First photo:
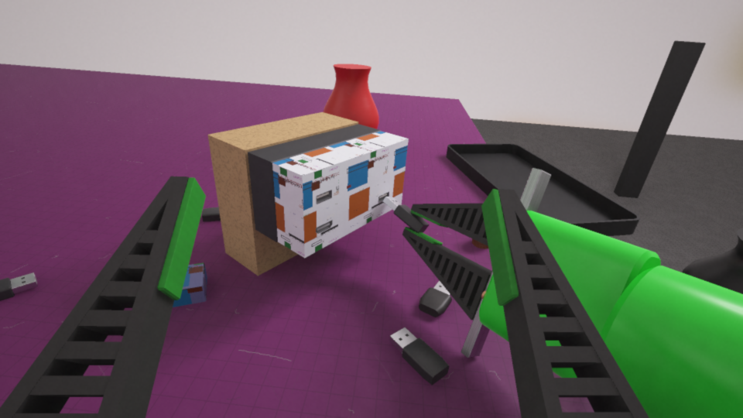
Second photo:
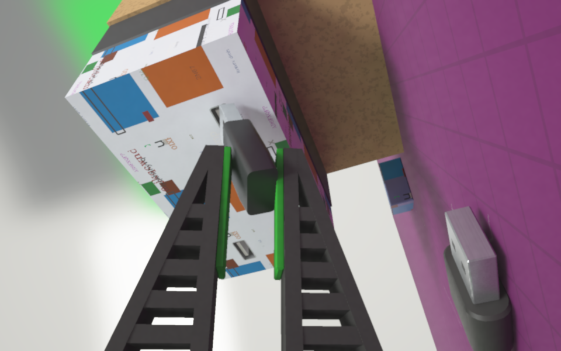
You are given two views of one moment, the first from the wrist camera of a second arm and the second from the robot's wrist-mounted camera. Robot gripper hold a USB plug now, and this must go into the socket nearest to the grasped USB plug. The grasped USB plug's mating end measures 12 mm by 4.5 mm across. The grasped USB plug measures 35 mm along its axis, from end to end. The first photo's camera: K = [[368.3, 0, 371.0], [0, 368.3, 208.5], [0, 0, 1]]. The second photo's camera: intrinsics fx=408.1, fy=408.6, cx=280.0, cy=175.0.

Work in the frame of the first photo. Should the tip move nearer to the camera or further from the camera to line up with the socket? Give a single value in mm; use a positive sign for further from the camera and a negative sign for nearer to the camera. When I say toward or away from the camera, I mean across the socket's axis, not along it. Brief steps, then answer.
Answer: The first photo: tip at [387, 198], socket at [383, 197]
The second photo: tip at [227, 121], socket at [226, 122]
Let g be the gap along the axis, d the offset away from the first photo's camera, and s the offset downward in the first photo
s ≈ 0.1 mm
In the first photo it looks 3.0 mm out along the axis: 0.85 g + 0.52 d = 3.0
In the second photo it looks -0.3 mm out along the axis: 0.59 g - 0.81 d - 0.01 s = -0.3
Solving: g = 2.3 mm, d = 2.0 mm
Final answer: -2.0
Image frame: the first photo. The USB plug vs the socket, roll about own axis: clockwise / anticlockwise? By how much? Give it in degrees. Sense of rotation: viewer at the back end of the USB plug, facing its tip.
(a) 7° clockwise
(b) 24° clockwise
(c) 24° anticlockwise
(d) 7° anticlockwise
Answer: b
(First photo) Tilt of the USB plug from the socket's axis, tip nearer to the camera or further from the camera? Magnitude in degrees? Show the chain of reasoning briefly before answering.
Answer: If it were straight, the USB plug would be seen about 59° from end-on
It's seen about 69° from end-on
Its back end leans 69 - 59 = 10° further from the camera, so its tip points nearer to the camera
Final answer: 10° nearer
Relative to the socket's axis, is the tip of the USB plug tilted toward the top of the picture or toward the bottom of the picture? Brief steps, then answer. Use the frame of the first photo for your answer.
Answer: Tip at [387, 198]
30 mm back along its center line: [417, 224]
If it were straight, that would be at [421, 212]
The difference has a component of 12.2 px toward the bottom of the picture
At about 1.42 px/mm, that's 12.2 / 1.42 = 8.6 mm
Its back end leans asin(8.6 / 30) = 17° that way, so its tip points toward the top of the picture
Final answer: up
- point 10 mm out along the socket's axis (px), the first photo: [394, 201]
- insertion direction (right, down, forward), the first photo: [-0.77, -0.33, 0.54]
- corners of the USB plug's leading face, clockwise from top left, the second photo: [218, 104], [234, 102], [234, 137], [220, 139]
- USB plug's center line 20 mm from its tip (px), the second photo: [244, 157]
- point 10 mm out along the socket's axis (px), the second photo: [224, 143]
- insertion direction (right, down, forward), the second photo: [-0.03, -0.68, 0.73]
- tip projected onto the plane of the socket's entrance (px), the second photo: [227, 117]
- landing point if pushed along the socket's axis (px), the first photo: [385, 198]
